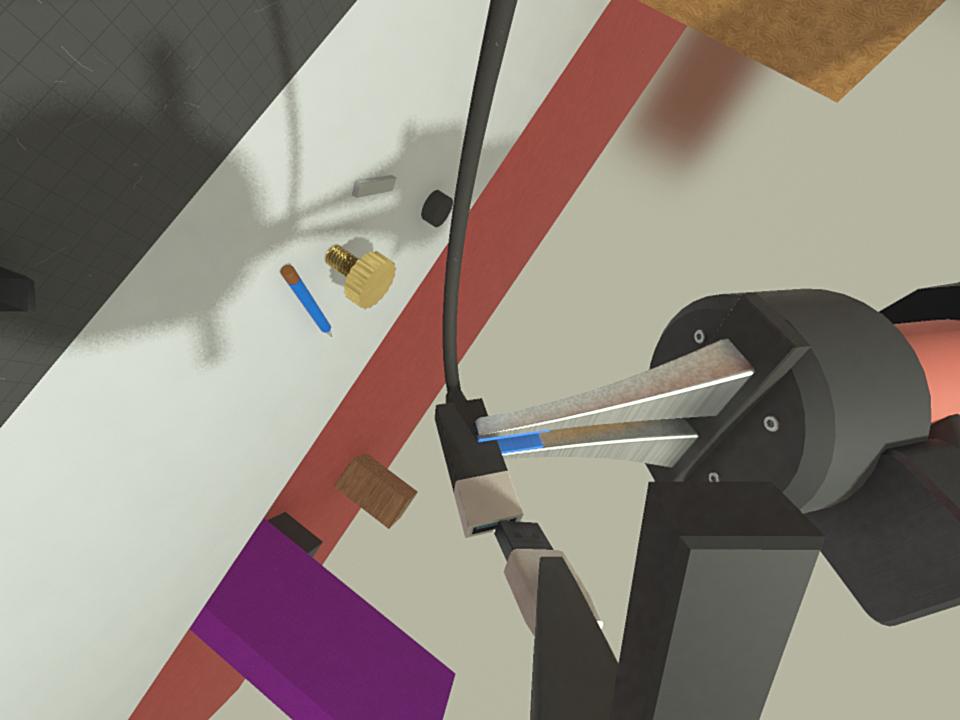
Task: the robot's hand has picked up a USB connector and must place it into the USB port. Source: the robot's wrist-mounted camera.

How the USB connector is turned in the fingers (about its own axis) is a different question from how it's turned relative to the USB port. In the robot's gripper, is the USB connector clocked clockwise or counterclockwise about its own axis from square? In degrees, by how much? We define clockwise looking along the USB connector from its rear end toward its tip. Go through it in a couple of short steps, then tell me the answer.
Across its tip, its midline runs from (495, 526) to (535, 528)
Square in the fingers, that would run from (494, 532) to (536, 523)
So it's rolled about 18° clockwise
Final answer: 18° clockwise
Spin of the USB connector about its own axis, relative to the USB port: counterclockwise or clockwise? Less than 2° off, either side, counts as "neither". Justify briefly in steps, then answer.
Across its tip, its midline runs from (495, 526) to (535, 528)
Matched to the USB port, that would run from (494, 532) to (536, 523)
So it's rolled about 18° clockwise
Final answer: Clockwise
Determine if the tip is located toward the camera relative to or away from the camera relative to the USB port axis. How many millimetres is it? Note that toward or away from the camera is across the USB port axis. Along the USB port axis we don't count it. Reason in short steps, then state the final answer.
Tip at (515, 527), USB port at (494, 526)
Gap along the axis ≈ 1.8 mm
Pushed straight in, it lands at (513, 521)
Its miss has a component of 1.9 px away from the camera
Scale that way ≈ 1.32 px/mm
Offset = 1.9 / 1.32 = 1.4 mm
Final answer: 1.4 mm away
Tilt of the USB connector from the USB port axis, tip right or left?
Left
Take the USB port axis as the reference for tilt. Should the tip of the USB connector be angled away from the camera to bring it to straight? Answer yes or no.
no
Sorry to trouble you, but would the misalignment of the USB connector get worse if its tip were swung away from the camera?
Yes
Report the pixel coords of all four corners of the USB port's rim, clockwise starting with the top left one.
(473, 527), (517, 517), (513, 524), (471, 534)
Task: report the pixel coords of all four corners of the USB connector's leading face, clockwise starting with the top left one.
(498, 519), (537, 522), (532, 535), (493, 533)
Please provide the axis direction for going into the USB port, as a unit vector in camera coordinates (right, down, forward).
[-0.27, -0.72, 0.64]
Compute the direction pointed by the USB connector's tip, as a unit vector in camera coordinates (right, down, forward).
[-0.29, -0.35, 0.89]
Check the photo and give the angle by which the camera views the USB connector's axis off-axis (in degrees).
47
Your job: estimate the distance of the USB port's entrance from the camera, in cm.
12.7 cm
